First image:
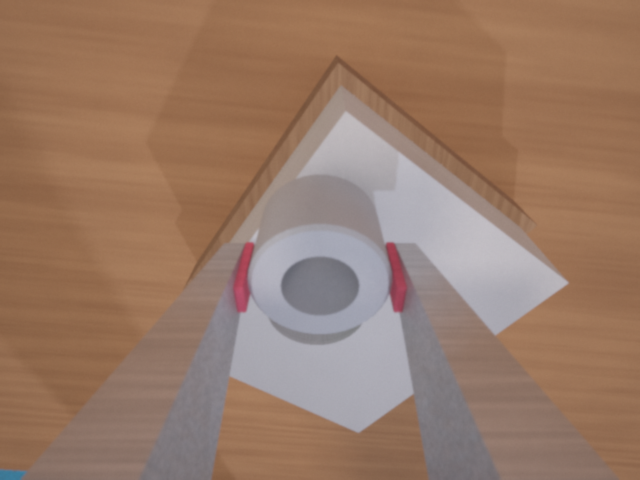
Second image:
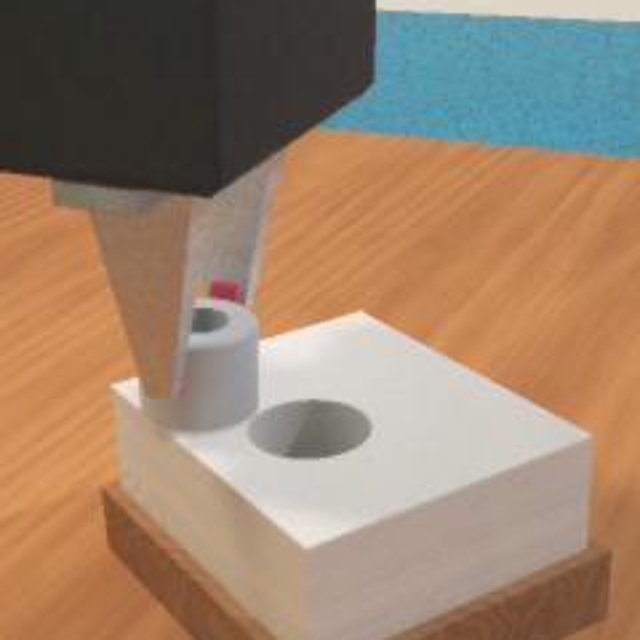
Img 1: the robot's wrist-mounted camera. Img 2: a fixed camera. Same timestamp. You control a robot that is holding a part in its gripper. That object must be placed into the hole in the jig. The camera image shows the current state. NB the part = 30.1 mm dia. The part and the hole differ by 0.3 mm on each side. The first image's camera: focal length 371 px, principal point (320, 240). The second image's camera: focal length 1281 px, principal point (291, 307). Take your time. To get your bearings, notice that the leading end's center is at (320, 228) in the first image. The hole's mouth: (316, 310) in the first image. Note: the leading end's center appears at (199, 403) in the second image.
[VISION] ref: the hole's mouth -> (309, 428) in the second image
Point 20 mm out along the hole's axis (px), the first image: (314, 363)
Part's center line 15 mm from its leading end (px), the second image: (197, 349)
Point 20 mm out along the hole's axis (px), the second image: (306, 353)
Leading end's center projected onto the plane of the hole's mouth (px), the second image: (200, 409)
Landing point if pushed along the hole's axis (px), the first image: (320, 224)

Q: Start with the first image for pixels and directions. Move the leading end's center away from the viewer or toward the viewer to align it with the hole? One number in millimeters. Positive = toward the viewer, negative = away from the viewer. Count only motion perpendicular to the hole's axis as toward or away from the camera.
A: -30.2

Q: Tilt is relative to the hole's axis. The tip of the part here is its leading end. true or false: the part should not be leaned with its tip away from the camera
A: false

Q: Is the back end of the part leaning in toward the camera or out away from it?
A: away

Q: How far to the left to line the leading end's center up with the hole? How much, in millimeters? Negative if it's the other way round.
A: 0.4

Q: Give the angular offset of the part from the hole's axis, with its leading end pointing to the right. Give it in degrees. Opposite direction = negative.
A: -1
